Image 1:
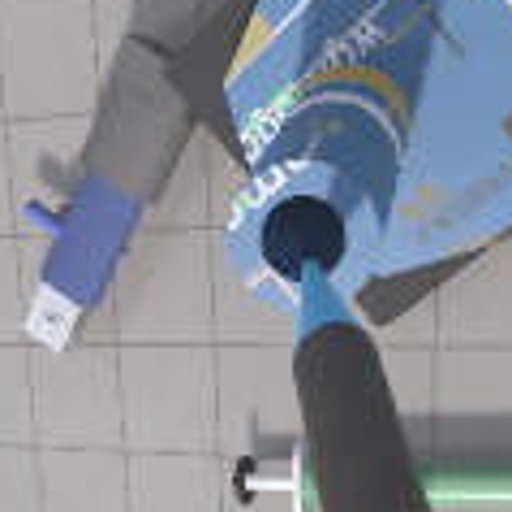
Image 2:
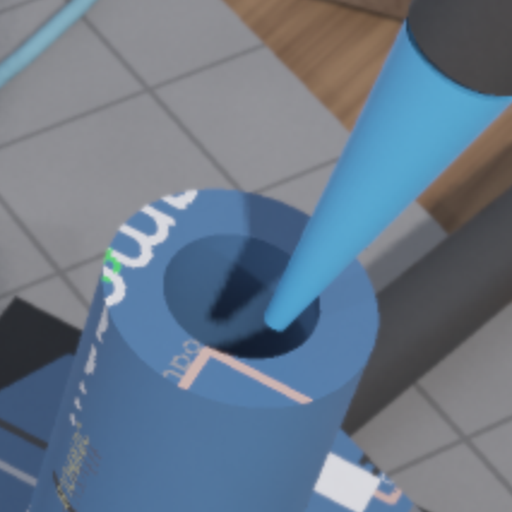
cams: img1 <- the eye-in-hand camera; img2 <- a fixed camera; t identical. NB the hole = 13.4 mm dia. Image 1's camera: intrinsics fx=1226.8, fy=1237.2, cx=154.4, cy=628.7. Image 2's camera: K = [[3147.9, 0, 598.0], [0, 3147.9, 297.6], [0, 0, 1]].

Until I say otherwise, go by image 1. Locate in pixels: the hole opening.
(302, 239)
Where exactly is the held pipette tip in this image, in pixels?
(309, 266)
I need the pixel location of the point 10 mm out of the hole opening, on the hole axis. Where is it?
(293, 262)
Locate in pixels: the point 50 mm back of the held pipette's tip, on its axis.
(350, 420)
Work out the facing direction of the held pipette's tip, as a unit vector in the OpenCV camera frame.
[0.00, -0.60, 0.80]
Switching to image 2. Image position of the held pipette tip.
(275, 320)
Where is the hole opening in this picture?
(242, 295)
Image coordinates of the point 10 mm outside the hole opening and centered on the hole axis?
(269, 218)
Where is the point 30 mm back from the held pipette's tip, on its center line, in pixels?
(448, 76)
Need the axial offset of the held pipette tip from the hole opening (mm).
0.9 mm
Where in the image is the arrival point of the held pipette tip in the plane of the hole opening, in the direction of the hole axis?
(272, 327)
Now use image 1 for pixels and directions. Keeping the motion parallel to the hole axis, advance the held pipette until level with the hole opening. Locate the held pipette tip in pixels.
(310, 264)
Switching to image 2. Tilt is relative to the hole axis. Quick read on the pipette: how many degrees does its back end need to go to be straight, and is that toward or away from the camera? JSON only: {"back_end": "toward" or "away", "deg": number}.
{"back_end": "toward", "deg": 8}
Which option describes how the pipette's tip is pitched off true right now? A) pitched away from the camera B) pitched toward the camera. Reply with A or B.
B
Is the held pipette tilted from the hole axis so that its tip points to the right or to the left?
left
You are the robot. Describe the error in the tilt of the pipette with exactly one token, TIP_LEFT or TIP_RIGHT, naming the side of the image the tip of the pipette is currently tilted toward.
TIP_LEFT
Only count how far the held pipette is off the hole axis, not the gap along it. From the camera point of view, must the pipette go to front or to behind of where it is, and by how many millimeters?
To behind, 2.2 mm
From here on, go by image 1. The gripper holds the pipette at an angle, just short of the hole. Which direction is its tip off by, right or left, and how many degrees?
Left, 13 degrees
